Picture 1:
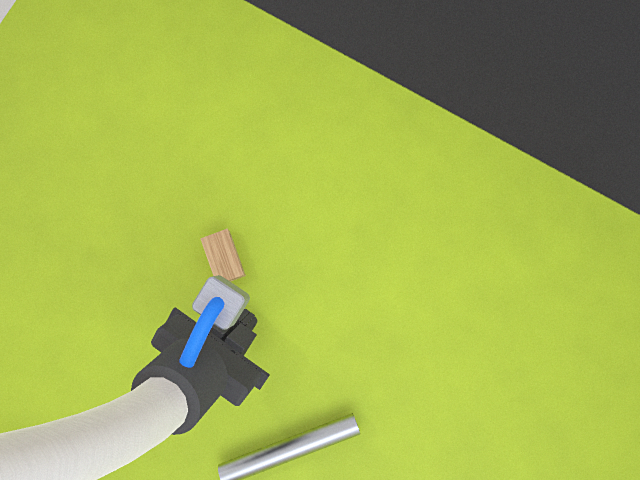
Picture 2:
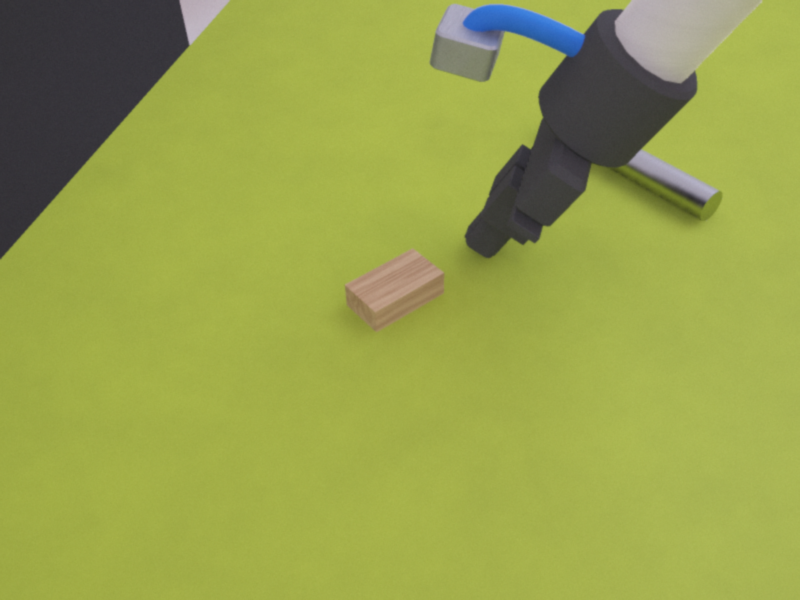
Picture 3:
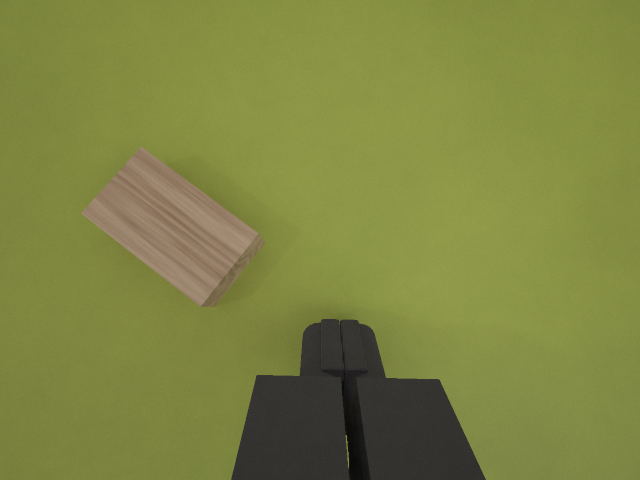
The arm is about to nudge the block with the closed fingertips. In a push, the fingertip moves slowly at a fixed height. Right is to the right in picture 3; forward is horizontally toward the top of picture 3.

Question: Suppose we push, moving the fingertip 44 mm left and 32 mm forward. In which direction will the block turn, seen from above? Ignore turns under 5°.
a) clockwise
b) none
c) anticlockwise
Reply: b

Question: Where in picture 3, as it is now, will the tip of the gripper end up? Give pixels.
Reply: (228, 266)

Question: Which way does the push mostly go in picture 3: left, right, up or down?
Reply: left

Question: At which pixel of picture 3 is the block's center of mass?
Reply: (178, 228)
